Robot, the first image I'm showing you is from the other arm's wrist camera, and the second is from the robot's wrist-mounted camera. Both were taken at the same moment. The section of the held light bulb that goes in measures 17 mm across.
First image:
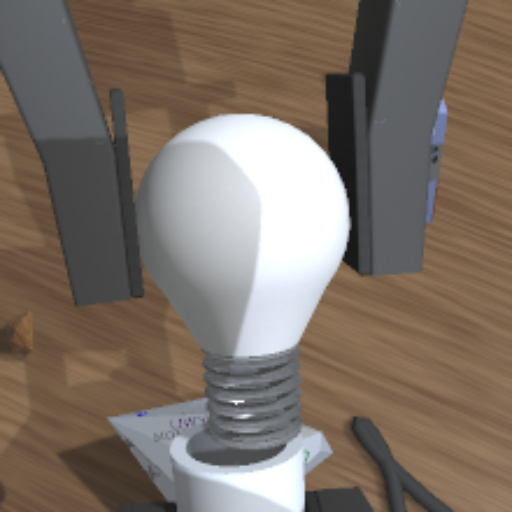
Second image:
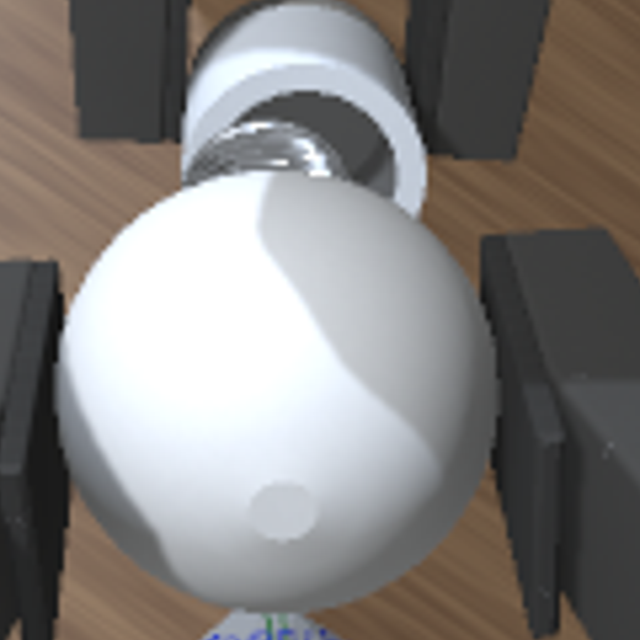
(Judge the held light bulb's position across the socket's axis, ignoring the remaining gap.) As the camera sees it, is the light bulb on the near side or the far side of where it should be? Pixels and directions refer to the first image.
the far side

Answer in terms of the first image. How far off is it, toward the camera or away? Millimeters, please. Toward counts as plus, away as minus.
-1.7 mm

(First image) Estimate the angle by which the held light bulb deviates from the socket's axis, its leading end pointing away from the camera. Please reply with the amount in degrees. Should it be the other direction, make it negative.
0
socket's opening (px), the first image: (236, 443)
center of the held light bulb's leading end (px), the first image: (255, 431)
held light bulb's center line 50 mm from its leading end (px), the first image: (236, 144)
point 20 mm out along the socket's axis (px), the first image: (228, 334)
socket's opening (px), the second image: (304, 178)
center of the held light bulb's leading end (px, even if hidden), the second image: (266, 198)
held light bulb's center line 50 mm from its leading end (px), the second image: (281, 475)
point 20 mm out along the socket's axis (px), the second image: (313, 269)
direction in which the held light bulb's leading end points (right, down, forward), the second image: [-0.02, -0.46, 0.89]
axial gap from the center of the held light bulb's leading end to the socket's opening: 0.13 cm
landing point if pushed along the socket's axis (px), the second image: (265, 192)
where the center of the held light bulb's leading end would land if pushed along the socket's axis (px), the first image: (256, 437)

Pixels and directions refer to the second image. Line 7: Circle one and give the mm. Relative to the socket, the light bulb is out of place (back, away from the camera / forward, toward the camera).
Back, away from the camera, 1.2 mm

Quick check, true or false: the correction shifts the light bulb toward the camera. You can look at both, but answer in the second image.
True
